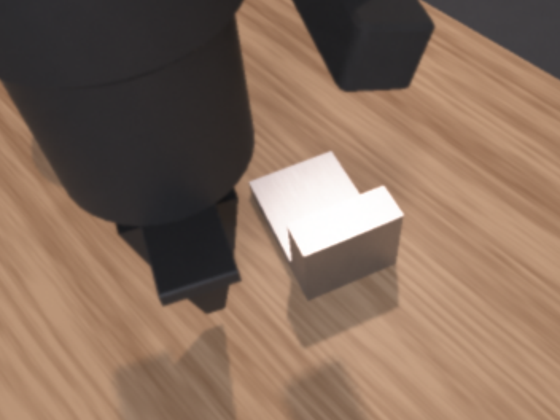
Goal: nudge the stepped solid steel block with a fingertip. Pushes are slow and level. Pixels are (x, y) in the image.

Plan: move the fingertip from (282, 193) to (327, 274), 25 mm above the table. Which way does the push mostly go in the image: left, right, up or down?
down

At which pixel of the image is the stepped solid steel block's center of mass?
(330, 229)

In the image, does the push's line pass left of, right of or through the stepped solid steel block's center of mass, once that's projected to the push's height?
Left of it

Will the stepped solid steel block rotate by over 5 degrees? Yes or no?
Yes
